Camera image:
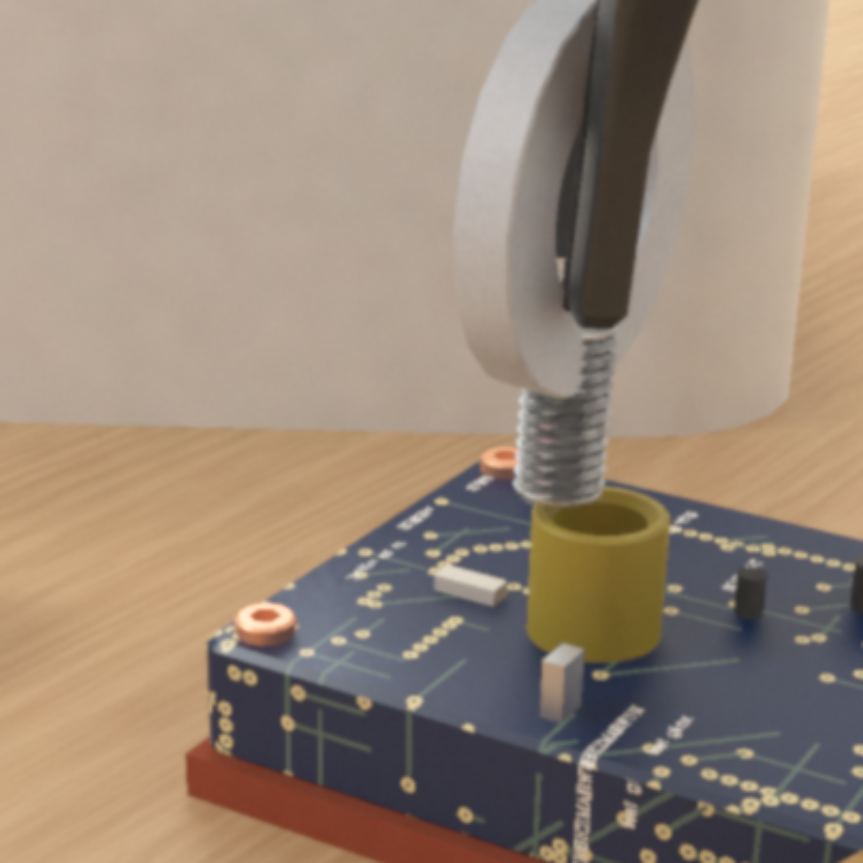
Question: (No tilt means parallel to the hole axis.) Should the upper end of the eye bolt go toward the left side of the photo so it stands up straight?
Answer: Yes
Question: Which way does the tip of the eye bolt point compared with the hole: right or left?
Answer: Left
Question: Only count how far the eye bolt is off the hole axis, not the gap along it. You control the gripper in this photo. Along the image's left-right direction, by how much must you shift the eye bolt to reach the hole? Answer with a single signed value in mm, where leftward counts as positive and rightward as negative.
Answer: -5 mm
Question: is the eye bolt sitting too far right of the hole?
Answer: no
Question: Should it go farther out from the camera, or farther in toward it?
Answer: Farther in toward the camera, 1 mm.
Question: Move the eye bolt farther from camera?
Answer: No
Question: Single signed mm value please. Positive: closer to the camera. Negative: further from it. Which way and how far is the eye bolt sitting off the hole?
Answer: -1
